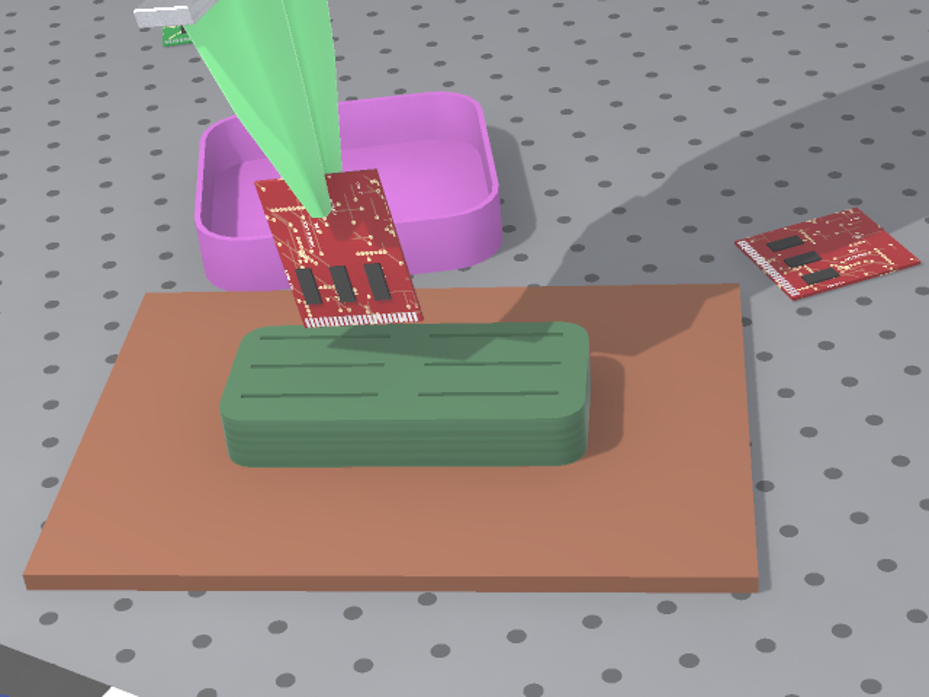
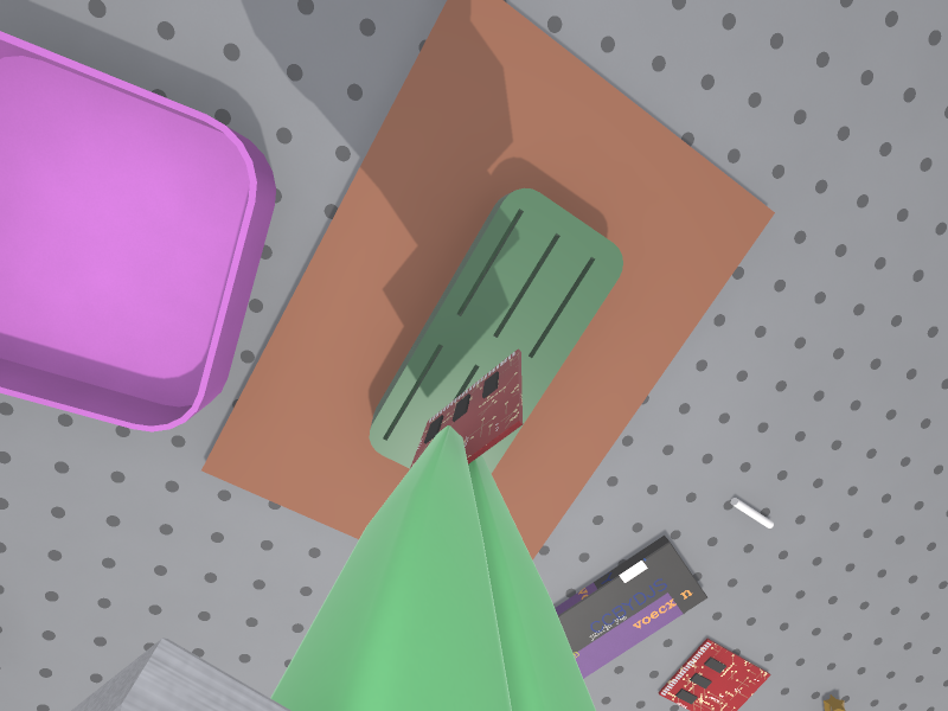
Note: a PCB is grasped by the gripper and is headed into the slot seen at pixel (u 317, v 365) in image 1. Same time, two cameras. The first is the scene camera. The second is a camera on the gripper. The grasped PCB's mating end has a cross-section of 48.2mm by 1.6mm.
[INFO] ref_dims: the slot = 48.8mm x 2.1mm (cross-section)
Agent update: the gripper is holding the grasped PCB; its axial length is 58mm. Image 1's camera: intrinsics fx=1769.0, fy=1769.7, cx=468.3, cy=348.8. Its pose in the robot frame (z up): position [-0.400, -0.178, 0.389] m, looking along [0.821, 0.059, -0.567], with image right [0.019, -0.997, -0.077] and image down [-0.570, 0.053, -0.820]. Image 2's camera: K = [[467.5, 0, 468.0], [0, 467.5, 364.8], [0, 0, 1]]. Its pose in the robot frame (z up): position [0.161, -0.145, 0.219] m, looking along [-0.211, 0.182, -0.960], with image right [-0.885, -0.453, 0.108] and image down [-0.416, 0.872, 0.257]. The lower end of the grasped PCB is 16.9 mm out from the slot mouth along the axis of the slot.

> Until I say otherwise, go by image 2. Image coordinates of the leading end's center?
(472, 387)

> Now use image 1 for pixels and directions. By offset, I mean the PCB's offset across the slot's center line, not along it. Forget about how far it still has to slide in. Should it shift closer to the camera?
No

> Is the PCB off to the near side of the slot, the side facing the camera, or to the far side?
near

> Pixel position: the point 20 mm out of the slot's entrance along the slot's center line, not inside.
(310, 319)

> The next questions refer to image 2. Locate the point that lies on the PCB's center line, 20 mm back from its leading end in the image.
(467, 410)

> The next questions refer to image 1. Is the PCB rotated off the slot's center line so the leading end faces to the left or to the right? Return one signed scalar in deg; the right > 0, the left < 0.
9.7

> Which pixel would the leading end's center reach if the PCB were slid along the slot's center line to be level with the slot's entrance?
(368, 363)

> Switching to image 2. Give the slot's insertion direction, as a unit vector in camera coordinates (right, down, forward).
[-0.11, -0.26, 0.96]

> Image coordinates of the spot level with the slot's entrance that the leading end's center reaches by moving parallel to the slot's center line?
(468, 375)

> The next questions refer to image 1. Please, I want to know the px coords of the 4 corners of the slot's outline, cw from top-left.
(251, 364), (384, 363), (384, 366), (250, 368)

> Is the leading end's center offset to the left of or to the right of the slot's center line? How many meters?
0.018 m right

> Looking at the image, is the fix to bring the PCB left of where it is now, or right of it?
The fix is to bring it left.

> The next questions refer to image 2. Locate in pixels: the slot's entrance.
(448, 412)

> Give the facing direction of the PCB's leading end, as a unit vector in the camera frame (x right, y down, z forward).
[0.10, -0.36, 0.93]

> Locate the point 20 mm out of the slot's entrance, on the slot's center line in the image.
(451, 430)

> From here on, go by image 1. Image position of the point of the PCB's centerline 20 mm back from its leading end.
(347, 274)

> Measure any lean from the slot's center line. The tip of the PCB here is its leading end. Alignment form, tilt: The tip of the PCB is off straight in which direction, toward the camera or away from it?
The tip is off straight by 9.2° toward the camera.

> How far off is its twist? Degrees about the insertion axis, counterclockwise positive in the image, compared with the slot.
-16.4

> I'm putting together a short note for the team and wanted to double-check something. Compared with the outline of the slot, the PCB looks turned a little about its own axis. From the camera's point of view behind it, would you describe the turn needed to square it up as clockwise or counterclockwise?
Counterclockwise

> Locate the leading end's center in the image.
(363, 324)

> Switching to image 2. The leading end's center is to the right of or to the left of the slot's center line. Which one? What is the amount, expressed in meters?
0.012 m right

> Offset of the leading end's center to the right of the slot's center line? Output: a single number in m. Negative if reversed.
0.012

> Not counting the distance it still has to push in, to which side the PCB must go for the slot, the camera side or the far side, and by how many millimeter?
To the far side, 14 mm.

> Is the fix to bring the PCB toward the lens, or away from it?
Away from the lens, 14 mm.
